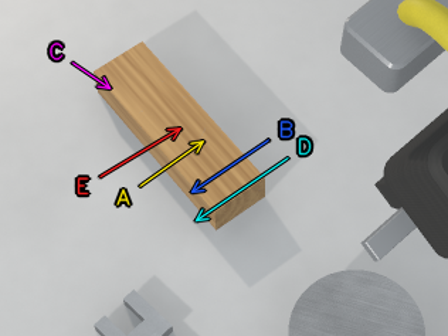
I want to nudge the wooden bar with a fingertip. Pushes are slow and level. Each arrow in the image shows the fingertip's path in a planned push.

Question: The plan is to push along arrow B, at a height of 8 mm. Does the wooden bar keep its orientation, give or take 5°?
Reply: No
